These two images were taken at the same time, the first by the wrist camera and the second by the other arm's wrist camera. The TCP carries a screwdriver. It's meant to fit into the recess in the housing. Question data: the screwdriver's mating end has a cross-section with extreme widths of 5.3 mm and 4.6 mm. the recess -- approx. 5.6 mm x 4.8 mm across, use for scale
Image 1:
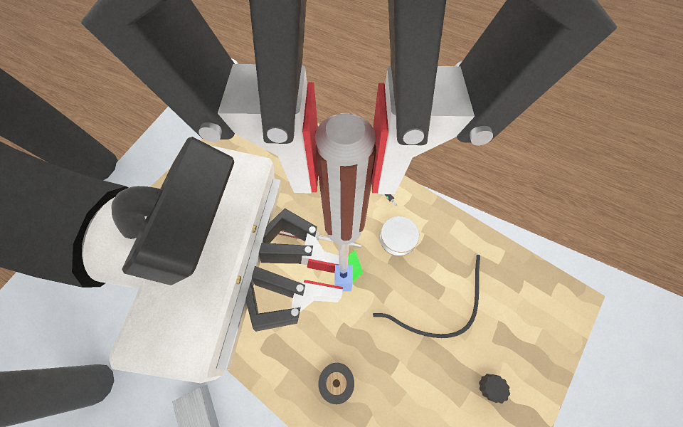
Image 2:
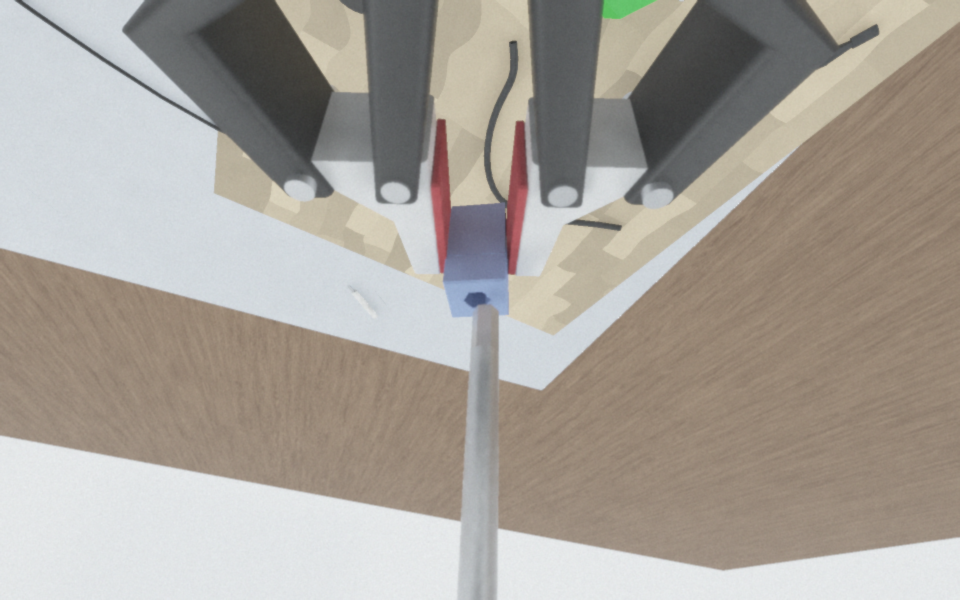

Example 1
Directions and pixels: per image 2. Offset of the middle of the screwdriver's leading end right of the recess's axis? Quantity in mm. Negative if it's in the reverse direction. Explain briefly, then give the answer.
Tip at (485, 310), recess at (477, 300)
Gap along the axis ≈ 2.9 mm
Pushed straight in, it lands at (486, 299)
Its miss has a component of 9.1 px right
Scale that way ≈ 4.91 px/mm
Offset = 9.1 / 4.91 = 1.9 mm
So: 1.9
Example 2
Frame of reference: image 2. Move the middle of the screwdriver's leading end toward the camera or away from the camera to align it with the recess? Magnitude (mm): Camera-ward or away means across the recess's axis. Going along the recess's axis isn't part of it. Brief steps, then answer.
Image 2: tip at (485, 310), recess at (477, 300)
Image 1: tip at (343, 269), recess at (343, 274)
Let g be the gap along the axis, d the offset away from image 2's camera, and s the offset to the right in image 2
s ≈ 1.9 mm
In image 2 it looks 1.9 mm out along the axis: 0.77 g + 0.64 d - 0.01 s = 1.9
In image 1 it looks -0.3 mm across the axis (right is positive): 0.99 d + 0.13 s = -0.3
Solving: g = 3.0 mm, d = -0.6 mm
So: 0.6 mm away
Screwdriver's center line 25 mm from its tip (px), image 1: (343, 257)
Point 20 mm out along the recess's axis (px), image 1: (343, 265)
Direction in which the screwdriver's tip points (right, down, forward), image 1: [0.00, 0.44, 0.90]
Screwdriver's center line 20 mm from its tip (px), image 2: (483, 403)
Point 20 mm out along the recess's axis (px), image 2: (472, 388)
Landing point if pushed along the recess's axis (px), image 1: (343, 271)
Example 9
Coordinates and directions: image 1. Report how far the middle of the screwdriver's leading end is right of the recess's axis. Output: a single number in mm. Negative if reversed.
-0.2
